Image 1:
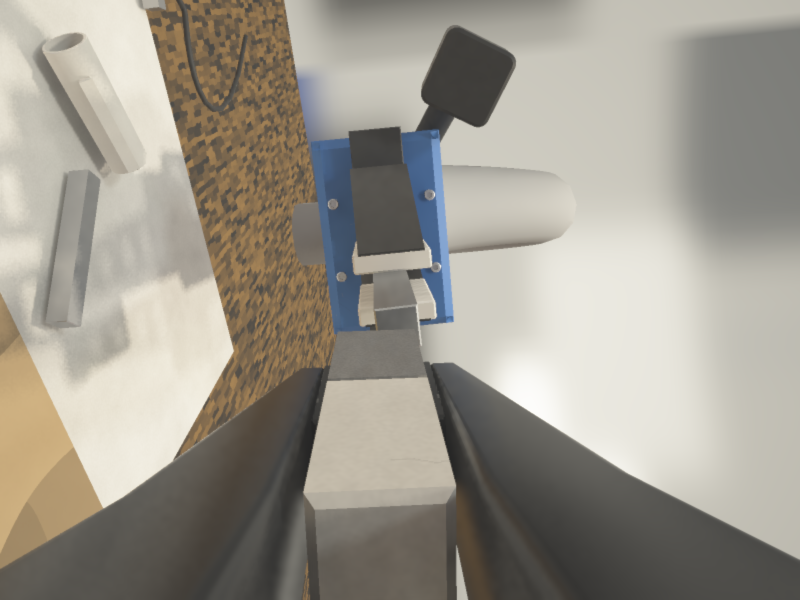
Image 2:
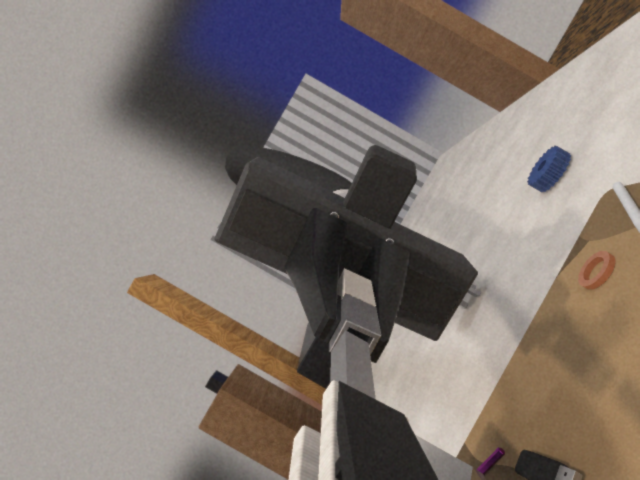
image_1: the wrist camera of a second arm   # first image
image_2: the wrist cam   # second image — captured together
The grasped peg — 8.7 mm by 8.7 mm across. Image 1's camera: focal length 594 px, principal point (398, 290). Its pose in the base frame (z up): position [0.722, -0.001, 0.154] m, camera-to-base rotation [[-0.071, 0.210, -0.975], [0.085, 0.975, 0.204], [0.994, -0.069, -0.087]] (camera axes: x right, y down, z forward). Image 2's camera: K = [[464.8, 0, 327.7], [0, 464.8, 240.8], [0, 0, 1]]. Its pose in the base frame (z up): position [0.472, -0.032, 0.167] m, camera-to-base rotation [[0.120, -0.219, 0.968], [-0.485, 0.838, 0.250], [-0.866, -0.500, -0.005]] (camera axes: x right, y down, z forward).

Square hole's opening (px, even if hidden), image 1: (377, 366)
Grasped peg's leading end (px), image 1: (398, 328)
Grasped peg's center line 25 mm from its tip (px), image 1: (393, 300)
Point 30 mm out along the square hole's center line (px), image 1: (376, 323)
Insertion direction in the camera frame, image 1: [0.04, 0.20, -0.98]
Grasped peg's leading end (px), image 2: (349, 346)
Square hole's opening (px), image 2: (355, 344)
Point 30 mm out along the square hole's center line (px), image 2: (358, 395)
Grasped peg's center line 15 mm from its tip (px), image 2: (351, 372)
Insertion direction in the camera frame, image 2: [0.02, -0.27, 0.96]
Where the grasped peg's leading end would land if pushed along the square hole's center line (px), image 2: (349, 330)
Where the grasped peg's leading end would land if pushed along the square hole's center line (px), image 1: (400, 345)

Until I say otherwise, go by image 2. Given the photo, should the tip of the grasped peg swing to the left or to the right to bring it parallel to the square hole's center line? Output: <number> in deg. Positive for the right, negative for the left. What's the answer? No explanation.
0

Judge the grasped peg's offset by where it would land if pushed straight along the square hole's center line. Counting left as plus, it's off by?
1.9 mm

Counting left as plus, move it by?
-1.9 mm

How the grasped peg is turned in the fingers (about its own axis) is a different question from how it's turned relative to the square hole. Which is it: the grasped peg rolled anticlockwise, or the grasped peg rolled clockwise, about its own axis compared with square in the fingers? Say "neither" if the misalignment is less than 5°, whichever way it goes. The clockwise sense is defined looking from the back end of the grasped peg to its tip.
neither

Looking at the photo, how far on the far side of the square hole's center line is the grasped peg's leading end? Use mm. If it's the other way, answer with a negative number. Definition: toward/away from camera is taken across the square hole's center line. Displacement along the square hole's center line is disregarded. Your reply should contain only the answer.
-5.4

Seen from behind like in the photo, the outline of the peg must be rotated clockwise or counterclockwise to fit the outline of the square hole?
counterclockwise

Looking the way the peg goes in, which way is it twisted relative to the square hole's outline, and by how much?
Clockwise, 5°
